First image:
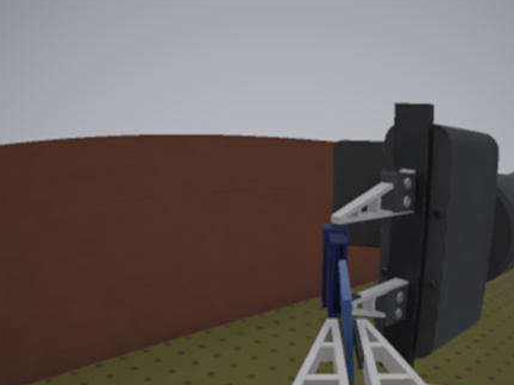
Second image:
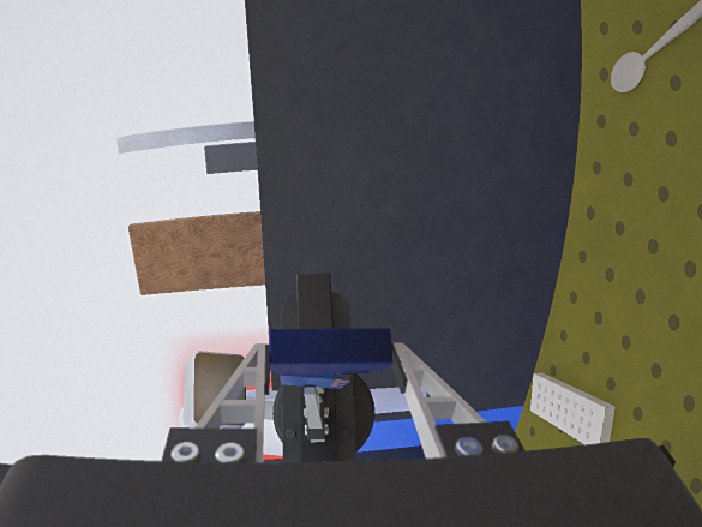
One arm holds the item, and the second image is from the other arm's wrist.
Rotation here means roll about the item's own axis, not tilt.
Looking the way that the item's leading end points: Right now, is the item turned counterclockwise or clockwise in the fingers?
Counterclockwise
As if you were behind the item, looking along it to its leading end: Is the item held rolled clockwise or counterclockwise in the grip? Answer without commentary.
Counterclockwise
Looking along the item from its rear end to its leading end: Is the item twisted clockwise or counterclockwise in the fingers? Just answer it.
Counterclockwise
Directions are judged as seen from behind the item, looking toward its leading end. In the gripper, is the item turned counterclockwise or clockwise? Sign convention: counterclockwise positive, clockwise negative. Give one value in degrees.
5
